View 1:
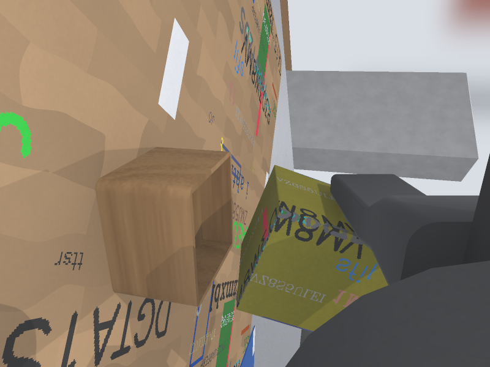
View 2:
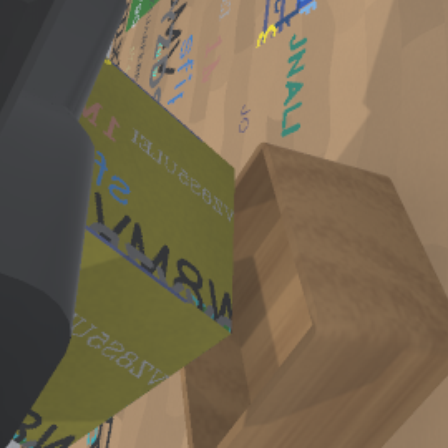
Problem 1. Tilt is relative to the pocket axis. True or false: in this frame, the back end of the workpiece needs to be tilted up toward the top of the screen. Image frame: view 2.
False
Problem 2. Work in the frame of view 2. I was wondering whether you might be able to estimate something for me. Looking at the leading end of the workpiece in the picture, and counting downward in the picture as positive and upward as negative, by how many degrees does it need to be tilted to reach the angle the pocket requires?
-22°
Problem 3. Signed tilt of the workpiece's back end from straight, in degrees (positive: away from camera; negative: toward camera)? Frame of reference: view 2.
-8°
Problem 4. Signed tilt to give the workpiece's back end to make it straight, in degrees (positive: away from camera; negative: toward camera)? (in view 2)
+8°
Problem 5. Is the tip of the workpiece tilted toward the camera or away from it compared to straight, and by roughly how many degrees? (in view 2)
Away from the camera, 8°
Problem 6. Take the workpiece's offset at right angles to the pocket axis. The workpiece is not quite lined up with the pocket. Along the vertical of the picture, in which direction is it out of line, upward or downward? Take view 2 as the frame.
Downward
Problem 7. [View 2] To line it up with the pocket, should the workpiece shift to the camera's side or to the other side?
the other side
